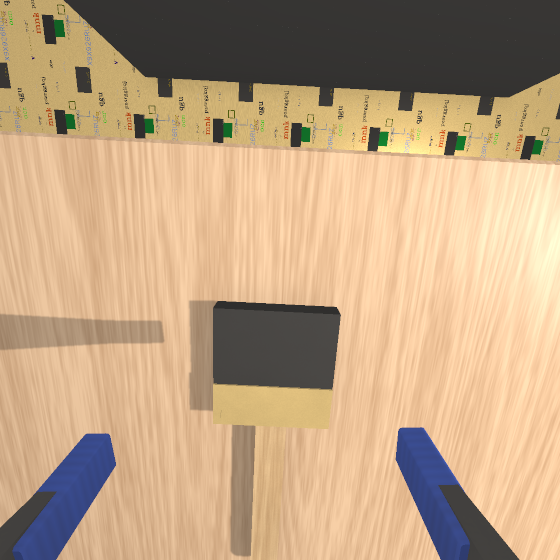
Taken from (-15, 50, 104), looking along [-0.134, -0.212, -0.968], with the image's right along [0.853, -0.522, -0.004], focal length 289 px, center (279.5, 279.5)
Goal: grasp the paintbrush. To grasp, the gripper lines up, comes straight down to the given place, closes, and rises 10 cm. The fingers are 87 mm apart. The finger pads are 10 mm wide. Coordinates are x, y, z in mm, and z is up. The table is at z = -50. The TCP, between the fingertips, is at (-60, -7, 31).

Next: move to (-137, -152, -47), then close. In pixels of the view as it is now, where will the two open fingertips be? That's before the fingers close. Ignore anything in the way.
(222, 547) and (344, 545)

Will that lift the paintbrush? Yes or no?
Yes
